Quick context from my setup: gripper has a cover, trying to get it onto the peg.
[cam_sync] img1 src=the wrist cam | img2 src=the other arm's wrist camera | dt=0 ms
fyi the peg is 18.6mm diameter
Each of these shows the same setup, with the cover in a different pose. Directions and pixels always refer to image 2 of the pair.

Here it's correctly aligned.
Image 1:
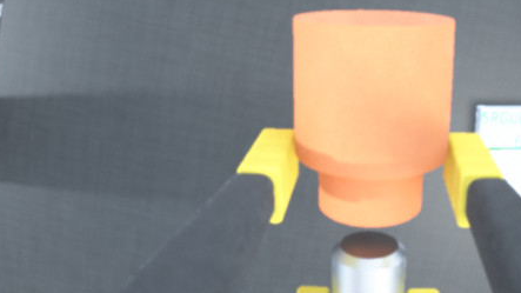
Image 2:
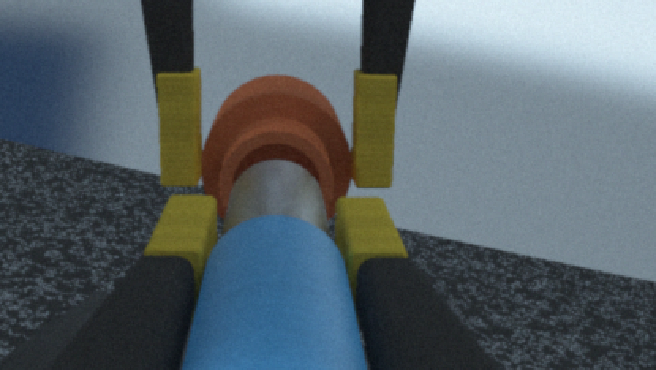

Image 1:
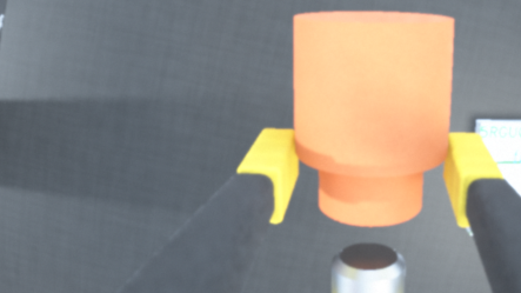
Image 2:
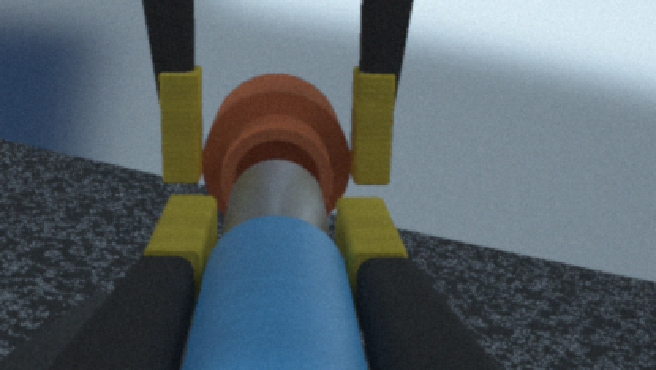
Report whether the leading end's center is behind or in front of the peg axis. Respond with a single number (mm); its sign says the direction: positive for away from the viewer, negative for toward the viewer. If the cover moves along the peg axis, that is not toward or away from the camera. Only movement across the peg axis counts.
0.0

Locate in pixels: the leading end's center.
[276, 182]

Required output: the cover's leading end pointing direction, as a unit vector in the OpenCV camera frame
[0.00, 0.26, -0.97]

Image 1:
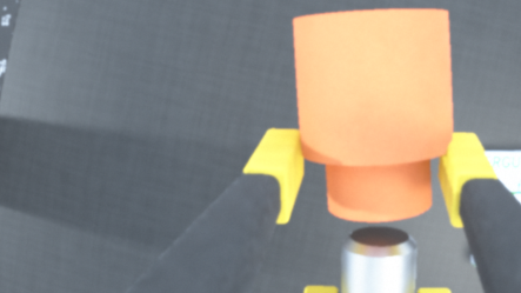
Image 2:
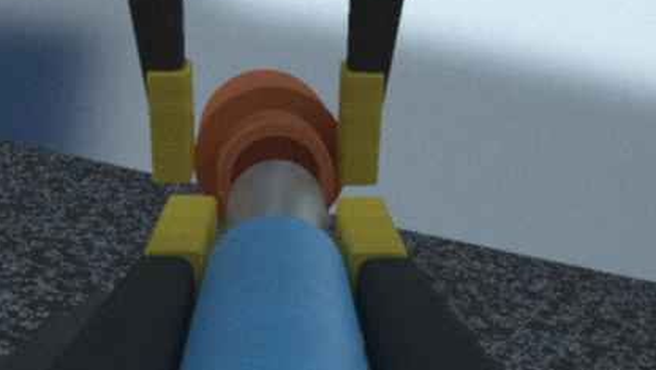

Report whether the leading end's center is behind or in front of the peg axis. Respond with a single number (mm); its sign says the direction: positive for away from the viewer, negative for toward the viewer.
-2.3

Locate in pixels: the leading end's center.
[275, 179]

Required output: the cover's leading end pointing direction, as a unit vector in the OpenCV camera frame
[0.06, 0.25, -0.97]

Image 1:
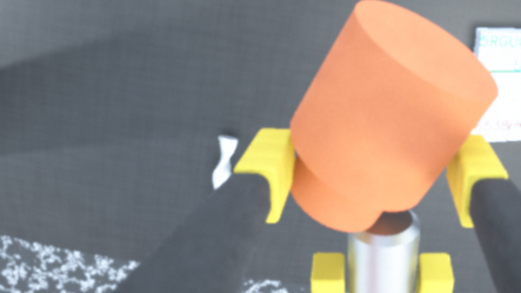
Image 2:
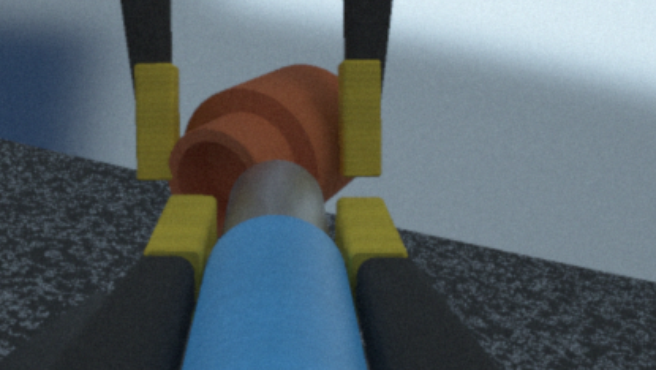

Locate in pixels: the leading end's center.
[214, 184]

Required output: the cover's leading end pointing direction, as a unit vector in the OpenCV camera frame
[-0.47, 0.29, -0.83]

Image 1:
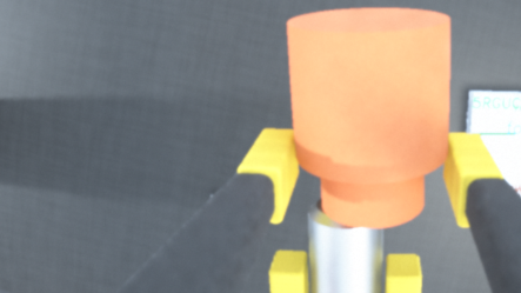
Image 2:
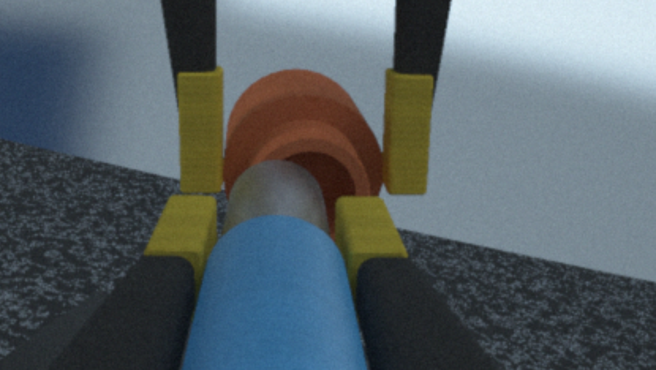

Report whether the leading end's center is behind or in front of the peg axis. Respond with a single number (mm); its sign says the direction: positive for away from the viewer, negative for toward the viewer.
-0.6

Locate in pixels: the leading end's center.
[309, 196]

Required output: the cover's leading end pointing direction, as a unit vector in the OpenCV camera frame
[0.03, 0.31, -0.95]
